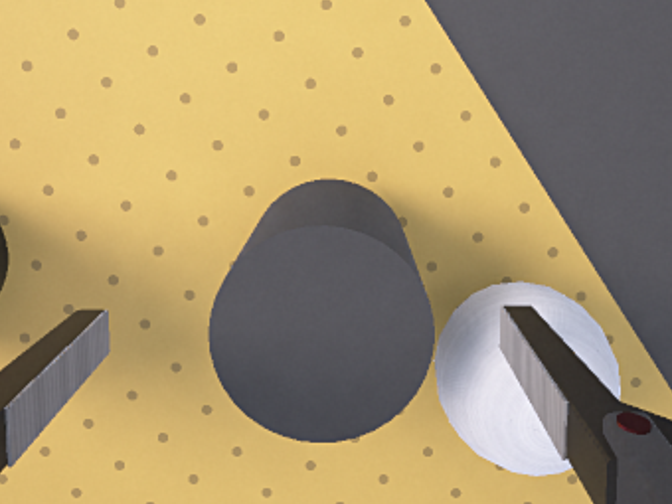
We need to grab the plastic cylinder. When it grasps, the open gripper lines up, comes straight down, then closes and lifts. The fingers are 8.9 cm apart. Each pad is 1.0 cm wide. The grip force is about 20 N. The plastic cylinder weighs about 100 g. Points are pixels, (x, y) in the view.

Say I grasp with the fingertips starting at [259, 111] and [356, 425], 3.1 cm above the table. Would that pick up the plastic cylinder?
Yes
